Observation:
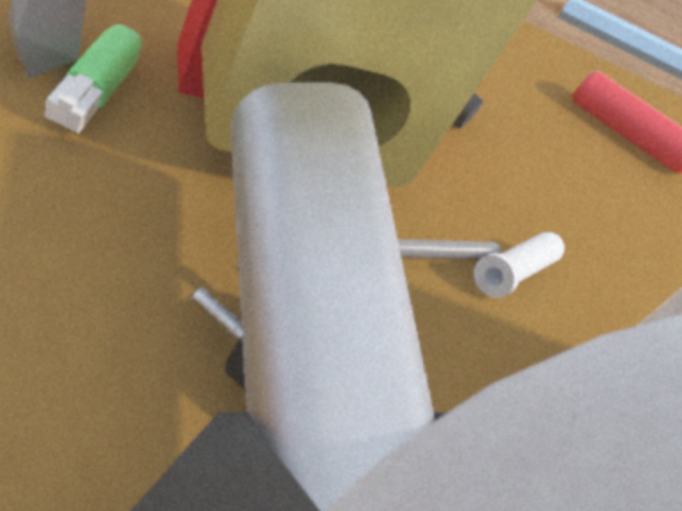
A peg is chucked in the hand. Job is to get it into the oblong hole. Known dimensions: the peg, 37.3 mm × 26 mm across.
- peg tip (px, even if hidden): (299, 122)
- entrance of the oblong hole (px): (343, 110)
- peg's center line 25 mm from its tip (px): (307, 185)
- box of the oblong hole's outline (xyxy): [278, 64, 410, 151]
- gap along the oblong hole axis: 11 mm
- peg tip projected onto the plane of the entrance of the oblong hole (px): (295, 96)
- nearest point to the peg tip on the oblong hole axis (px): (349, 135)
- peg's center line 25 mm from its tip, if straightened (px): (309, 185)
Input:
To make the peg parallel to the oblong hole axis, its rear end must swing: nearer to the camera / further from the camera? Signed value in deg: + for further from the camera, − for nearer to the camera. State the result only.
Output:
1
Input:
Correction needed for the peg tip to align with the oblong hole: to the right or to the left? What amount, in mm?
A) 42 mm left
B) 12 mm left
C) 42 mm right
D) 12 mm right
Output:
D
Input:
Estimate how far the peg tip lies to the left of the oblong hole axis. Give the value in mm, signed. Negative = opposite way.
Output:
12
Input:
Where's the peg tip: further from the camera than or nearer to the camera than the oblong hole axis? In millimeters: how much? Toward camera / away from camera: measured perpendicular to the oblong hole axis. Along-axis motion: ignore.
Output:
8 mm nearer
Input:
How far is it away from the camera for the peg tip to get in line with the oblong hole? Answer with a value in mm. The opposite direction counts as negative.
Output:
8
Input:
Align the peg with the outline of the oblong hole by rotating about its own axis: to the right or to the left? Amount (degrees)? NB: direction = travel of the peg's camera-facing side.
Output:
15° right
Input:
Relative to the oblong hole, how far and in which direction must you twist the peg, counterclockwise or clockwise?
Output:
Twist it 15° clockwise.
